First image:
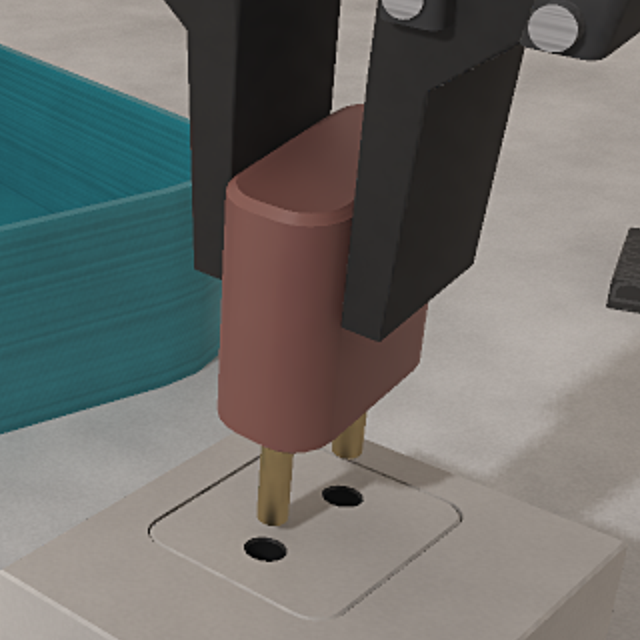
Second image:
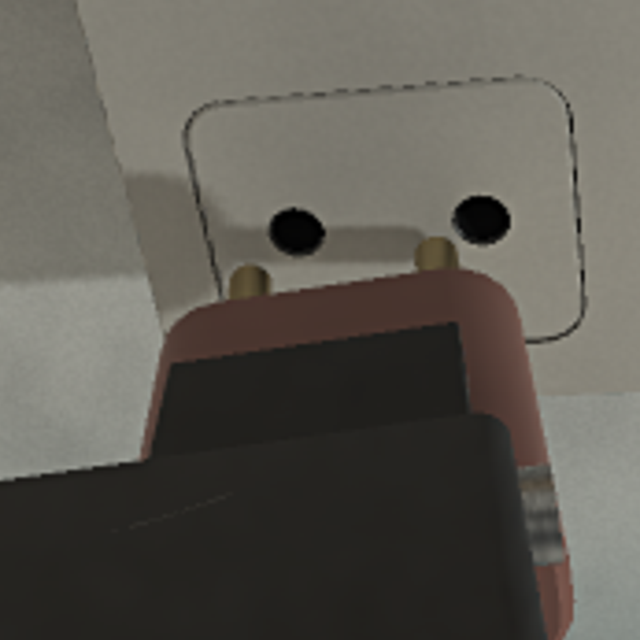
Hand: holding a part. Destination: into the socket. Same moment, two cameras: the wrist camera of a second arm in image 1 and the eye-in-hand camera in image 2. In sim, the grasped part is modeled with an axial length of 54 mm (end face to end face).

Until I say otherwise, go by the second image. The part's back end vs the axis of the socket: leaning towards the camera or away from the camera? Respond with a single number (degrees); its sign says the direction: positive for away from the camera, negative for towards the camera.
-7

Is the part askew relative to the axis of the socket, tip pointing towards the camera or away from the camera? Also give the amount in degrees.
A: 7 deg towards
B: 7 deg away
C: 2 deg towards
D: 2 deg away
B

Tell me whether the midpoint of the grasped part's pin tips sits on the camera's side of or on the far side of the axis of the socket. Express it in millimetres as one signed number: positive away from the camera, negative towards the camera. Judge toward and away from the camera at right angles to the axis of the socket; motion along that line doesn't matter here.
3.9

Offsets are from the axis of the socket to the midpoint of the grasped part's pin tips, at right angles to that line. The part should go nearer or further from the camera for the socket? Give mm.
Nearer, 3.9 mm.

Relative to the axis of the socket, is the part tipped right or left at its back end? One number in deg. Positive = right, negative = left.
6

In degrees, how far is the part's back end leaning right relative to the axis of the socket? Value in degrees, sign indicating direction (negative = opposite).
6

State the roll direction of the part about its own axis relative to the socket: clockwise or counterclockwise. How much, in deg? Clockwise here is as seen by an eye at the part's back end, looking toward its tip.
1 deg counterclockwise

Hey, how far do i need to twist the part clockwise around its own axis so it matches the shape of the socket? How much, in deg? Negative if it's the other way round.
1

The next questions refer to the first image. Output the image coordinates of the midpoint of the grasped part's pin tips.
(310, 484)

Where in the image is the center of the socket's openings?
(305, 522)

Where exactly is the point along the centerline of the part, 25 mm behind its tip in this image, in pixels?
(323, 344)

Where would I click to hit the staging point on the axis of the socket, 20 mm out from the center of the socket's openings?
(317, 400)

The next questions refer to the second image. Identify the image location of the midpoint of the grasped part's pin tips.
(342, 267)

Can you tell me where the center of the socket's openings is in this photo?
(387, 226)

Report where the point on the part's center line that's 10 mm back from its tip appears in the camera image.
(342, 316)

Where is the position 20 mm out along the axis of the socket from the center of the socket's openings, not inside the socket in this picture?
(365, 342)

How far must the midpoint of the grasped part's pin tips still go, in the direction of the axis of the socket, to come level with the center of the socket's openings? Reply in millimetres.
3.1 mm

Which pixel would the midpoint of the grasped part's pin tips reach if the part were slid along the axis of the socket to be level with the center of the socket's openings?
(346, 250)

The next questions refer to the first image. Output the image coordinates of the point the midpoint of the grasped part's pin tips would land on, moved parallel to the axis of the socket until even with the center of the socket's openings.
(308, 502)

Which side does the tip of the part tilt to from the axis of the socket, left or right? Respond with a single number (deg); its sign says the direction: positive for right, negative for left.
0
